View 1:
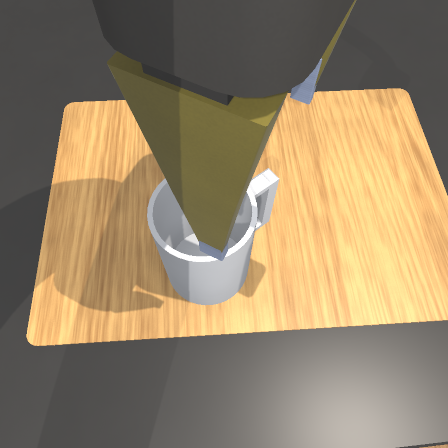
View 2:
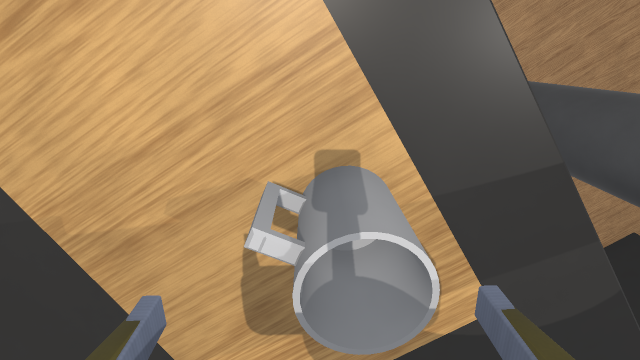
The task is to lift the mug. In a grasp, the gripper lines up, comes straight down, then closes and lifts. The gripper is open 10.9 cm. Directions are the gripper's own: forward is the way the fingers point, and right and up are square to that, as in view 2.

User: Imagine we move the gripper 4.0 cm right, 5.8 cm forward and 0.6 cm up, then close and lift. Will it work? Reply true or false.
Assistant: false

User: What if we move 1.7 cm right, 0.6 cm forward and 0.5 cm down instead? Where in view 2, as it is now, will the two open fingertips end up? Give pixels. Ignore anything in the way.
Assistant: (220, 308) and (512, 299)

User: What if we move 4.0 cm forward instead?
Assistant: (199, 250) and (437, 243)
